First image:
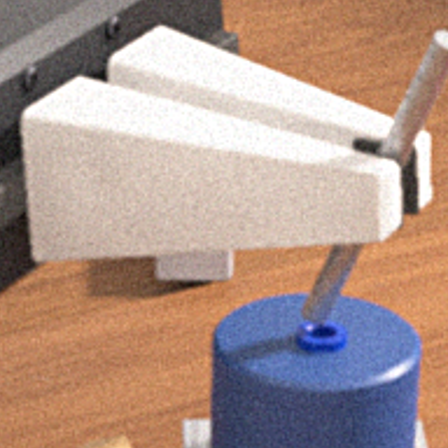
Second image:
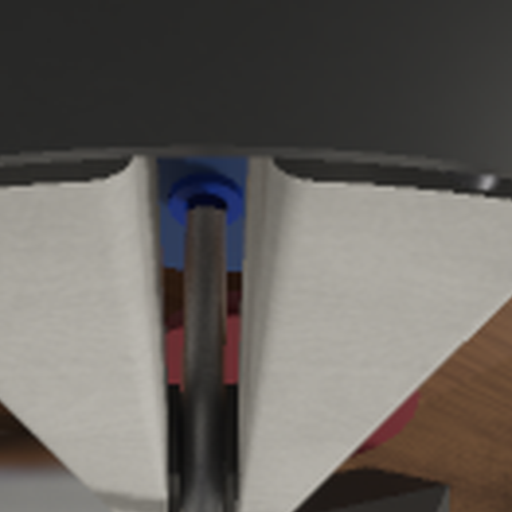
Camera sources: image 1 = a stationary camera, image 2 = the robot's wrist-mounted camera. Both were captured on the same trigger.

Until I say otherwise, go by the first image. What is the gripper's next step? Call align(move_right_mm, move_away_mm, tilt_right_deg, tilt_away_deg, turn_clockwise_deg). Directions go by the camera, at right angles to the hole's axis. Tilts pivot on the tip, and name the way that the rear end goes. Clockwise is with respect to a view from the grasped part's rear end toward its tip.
align(1.8, -0.9, -19, 10, 0)

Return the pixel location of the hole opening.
[321, 331]

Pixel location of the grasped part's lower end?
[314, 315]

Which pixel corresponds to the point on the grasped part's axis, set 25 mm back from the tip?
[358, 225]

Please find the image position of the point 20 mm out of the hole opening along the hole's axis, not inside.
[325, 245]

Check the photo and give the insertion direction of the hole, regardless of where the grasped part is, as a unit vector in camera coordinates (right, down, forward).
[-0.04, 0.88, 0.47]

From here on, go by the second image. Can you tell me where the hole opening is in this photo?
[205, 207]

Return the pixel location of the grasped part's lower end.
[206, 214]

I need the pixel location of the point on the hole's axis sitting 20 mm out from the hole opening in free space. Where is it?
[205, 310]

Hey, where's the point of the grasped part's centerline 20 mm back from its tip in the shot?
[204, 343]

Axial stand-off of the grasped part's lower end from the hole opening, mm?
3.3 mm

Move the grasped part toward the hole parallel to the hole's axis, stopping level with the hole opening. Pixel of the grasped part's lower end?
[206, 198]

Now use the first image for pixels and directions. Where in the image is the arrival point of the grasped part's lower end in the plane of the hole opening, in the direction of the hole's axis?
[313, 329]
